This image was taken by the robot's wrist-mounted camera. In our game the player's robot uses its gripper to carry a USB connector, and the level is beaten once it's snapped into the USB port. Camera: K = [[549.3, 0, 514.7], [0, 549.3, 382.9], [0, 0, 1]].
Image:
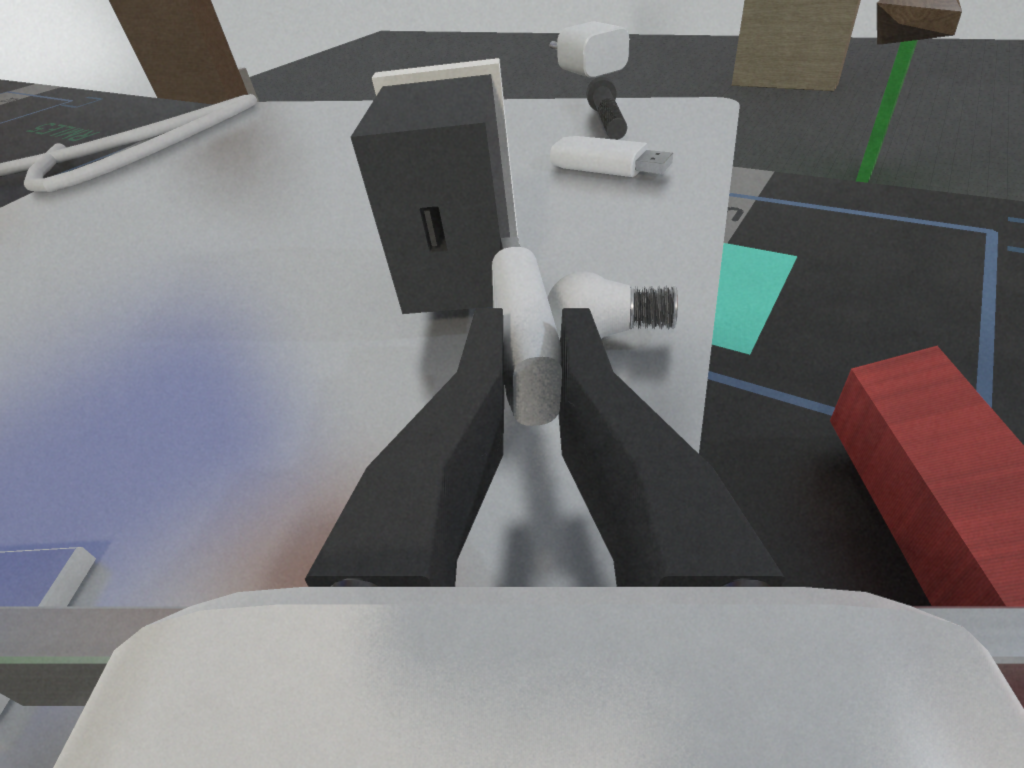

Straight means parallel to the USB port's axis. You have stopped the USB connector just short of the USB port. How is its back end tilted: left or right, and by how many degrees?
Right, 6°

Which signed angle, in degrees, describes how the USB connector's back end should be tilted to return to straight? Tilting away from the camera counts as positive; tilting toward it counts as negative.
+4°

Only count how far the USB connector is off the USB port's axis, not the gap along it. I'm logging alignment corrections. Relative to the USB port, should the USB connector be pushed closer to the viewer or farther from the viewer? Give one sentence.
It should be pushed closer to the viewer.

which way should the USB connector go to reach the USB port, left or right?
left

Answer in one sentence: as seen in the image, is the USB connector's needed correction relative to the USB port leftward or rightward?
Its needed correction is leftward.

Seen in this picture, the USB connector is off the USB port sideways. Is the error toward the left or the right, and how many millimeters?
Toward the right, 19.5 mm

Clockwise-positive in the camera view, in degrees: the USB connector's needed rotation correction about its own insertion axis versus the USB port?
-6°

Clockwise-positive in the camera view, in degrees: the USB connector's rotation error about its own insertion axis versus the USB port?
6°
